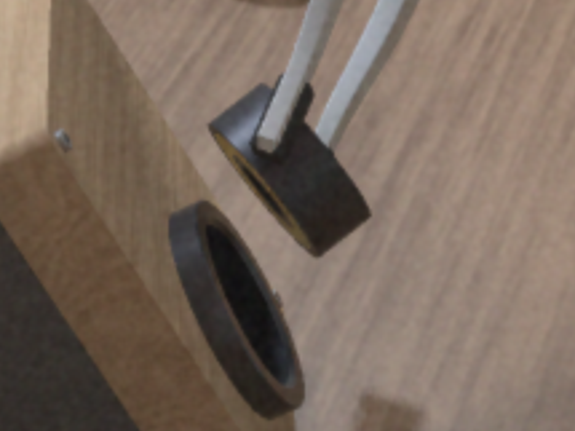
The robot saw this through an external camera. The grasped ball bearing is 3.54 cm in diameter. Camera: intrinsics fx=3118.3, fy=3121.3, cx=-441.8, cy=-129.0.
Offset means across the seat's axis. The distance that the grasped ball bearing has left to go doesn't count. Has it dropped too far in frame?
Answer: No

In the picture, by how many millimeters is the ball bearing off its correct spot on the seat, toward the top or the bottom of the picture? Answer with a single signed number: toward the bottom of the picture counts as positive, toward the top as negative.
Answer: -20 mm

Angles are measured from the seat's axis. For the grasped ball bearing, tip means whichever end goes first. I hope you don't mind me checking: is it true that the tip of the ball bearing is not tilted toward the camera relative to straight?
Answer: No

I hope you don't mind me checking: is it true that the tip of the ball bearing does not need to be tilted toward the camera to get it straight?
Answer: Yes

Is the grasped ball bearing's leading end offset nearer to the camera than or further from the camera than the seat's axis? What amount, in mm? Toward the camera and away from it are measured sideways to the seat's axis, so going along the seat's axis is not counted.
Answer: Can't tell exactly from this view: somewhere between 3 mm further and 14 mm further. A closer look or another angle would help.

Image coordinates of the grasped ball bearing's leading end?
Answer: (262,191)

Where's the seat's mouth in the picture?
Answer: (251,302)

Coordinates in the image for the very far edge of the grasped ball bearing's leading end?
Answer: (259,200)

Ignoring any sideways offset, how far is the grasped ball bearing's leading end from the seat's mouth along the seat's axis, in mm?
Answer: 11 mm

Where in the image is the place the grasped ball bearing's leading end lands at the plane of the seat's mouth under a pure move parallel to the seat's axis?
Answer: (215,212)
